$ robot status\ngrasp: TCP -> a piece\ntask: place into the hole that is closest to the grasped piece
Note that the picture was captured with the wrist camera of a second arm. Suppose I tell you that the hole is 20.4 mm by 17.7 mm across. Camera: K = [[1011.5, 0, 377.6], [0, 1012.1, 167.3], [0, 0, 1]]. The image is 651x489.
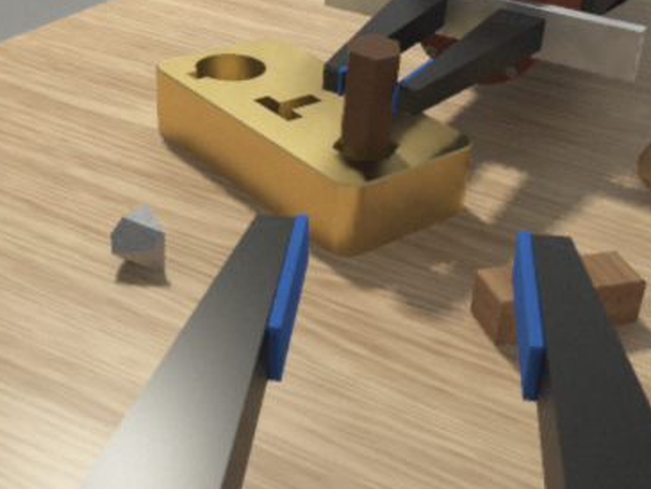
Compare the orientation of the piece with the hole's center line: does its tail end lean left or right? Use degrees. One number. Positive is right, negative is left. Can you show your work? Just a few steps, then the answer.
Tip at [364, 138]
30 mm back along its center line: [373, 56]
If it were straight, that would be at [371, 50]
The difference has a component of 2.8 px right
At about 3.29 px/mm, that's 2.8 / 3.29 = 0.9 mm
Its tail end leans asin(0.9 / 30) = 2° that way, so its tip points left
So: 2
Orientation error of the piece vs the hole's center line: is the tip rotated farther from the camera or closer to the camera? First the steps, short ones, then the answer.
If it were straight, the piece would be seen about 64° from end-on
It's seen about 56° from end-on
Its tail end leans 64 - 56 = 8° closer to the camera, so its tip points farther from the camera
So: Farther
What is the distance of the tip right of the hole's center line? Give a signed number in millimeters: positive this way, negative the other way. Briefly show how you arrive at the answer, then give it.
Tip at [364, 138], hole at [365, 146]
Gap along the axis ≈ 3.2 mm
Pushed straight in, it lands at [363, 147]
Its miss has a component of 2.1 px left
Scale that way ≈ 3.11 px/mm
Offset = 2.1 / 3.11 = 0.7 mm
So: -0.7
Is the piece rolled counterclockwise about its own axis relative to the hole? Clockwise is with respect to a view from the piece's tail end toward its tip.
Yes
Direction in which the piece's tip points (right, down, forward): [-0.10, 0.81, 0.58]
